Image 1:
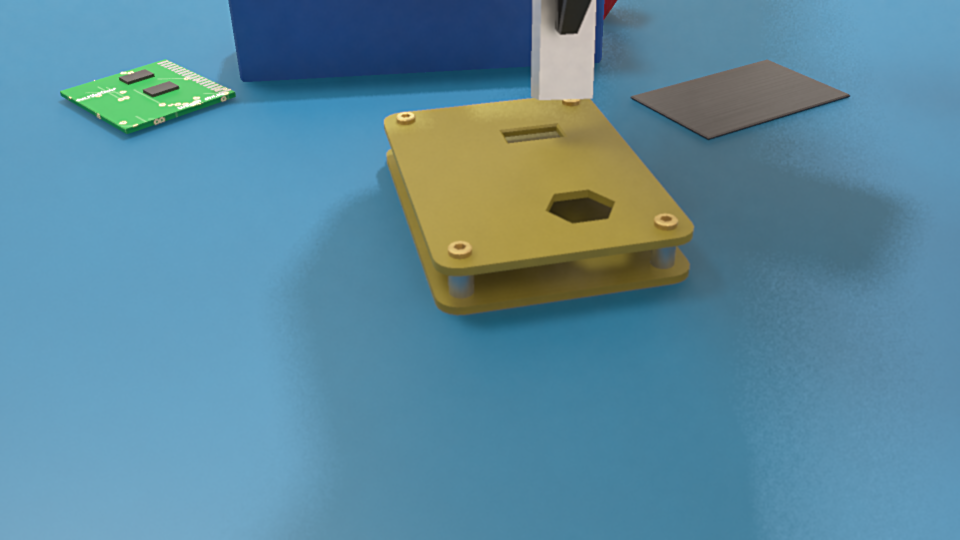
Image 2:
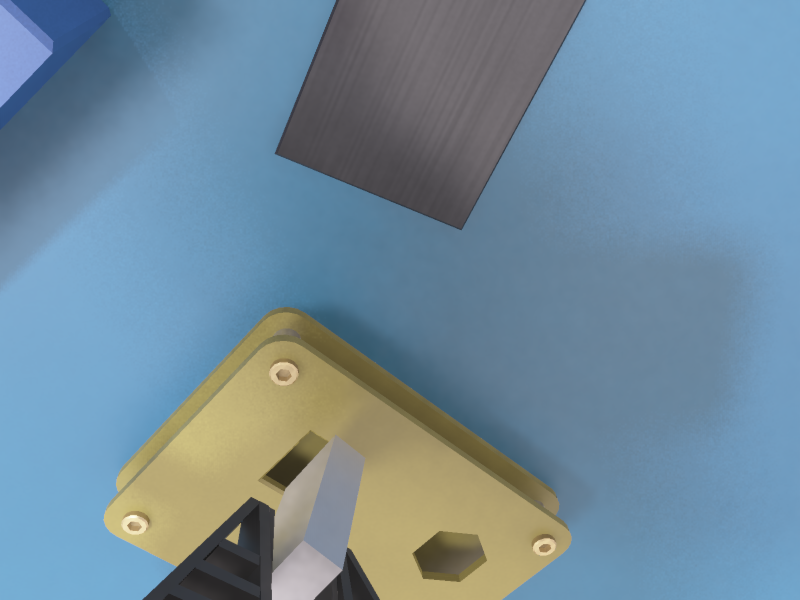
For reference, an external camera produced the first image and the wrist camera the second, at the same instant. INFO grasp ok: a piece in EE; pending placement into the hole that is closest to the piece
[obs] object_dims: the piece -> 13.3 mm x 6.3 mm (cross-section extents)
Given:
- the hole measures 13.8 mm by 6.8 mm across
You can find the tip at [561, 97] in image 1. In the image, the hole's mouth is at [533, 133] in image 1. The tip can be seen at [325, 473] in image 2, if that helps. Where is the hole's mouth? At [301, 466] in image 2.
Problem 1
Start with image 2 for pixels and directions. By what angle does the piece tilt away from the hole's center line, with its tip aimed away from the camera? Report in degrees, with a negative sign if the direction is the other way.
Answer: 13
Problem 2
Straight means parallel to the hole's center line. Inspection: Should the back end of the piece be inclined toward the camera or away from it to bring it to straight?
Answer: The back end should be inclined 13° away from the camera.
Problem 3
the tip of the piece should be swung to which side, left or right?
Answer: left
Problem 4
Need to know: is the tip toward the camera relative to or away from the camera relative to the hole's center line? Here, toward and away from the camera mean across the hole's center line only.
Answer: toward
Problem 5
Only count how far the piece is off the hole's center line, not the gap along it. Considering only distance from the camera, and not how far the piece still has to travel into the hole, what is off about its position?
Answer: It is too close to the camera
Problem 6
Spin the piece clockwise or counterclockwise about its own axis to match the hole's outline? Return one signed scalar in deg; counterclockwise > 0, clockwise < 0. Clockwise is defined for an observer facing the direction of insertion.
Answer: -2
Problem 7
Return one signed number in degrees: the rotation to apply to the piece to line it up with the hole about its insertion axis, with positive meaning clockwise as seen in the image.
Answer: 2
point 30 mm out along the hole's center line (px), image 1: [534, 11]
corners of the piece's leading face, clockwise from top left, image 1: [530, 96], [583, 95], [592, 98], [539, 100]
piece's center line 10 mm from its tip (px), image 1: [562, 54]
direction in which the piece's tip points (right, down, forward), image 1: [0.00, 0.96, 0.29]
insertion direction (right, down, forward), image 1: [0.02, 0.84, 0.54]
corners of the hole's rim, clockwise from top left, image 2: [261, 480], [310, 433], [341, 452], [291, 497]
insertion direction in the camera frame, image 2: [-0.08, -0.49, 0.87]
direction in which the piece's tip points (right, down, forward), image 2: [0.05, -0.27, 0.96]
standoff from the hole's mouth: 8 mm
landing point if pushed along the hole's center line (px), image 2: [325, 441]
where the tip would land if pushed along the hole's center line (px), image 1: [560, 129]
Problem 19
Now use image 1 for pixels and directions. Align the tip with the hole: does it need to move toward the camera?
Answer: yes
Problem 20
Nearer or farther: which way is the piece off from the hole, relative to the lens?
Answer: Farther
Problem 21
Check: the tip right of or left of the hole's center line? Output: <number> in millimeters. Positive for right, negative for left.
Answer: 7
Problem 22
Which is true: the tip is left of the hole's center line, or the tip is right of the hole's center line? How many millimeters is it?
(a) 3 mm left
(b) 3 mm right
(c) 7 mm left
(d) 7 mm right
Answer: d
